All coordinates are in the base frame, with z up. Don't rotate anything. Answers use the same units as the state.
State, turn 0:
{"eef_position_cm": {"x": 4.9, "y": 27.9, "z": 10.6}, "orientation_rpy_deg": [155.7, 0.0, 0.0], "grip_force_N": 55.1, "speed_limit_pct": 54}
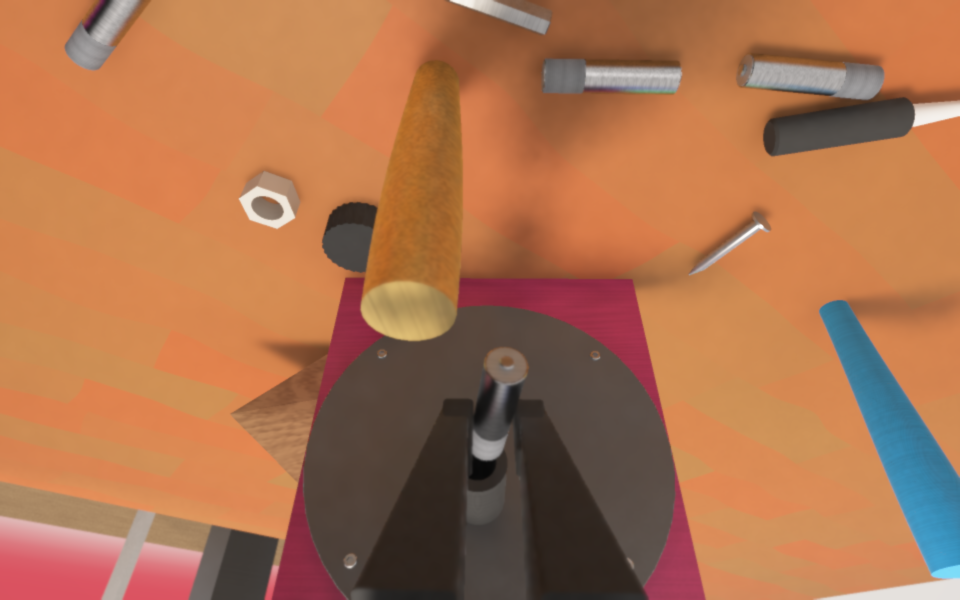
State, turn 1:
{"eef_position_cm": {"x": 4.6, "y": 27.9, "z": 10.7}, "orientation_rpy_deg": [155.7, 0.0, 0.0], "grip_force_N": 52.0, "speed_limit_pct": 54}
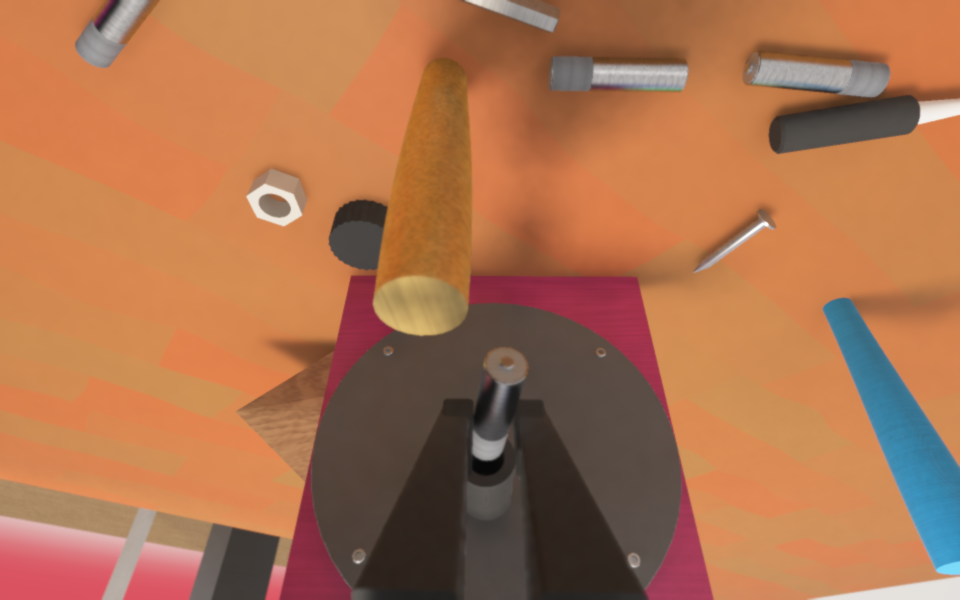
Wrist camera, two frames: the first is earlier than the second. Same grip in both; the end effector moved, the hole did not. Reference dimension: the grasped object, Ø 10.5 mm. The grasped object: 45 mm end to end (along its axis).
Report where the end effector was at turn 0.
{"x": 4.9, "y": 27.9, "z": 10.6}
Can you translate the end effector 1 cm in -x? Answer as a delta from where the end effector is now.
{"x": -1.0, "y": 0.0, "z": 0.0}
